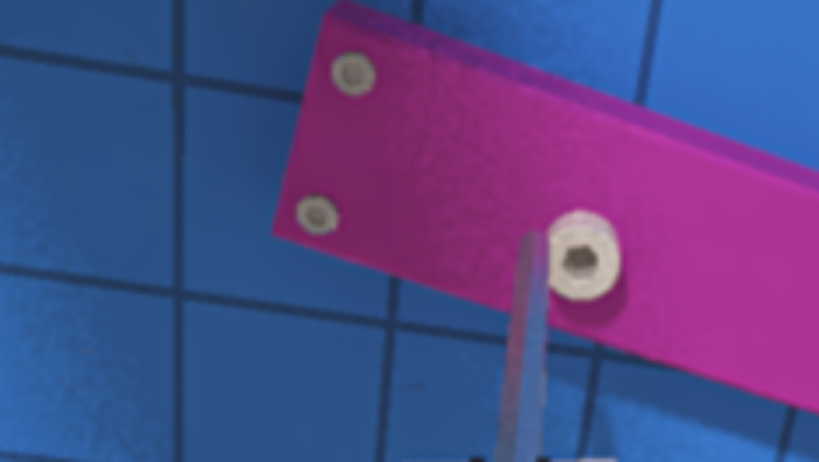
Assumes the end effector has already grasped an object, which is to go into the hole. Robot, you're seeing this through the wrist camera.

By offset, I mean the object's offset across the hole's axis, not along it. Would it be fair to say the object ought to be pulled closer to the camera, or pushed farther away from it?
pushed

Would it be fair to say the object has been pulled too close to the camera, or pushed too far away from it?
pulled

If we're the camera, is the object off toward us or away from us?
toward us

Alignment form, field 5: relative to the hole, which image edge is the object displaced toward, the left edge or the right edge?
Left edge

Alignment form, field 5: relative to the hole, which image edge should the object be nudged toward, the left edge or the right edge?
Right edge

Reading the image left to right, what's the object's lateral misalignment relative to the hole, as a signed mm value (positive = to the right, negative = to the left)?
-5.8 mm

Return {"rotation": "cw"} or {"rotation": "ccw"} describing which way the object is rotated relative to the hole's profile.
{"rotation": "ccw"}

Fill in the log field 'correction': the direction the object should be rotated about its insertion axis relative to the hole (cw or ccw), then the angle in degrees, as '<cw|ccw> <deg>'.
cw 20

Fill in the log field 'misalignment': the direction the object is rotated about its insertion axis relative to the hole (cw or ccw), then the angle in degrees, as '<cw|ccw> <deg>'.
ccw 20

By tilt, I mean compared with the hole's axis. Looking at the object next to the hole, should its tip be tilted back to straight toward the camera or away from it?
Its tip should be tilted back away from the camera.
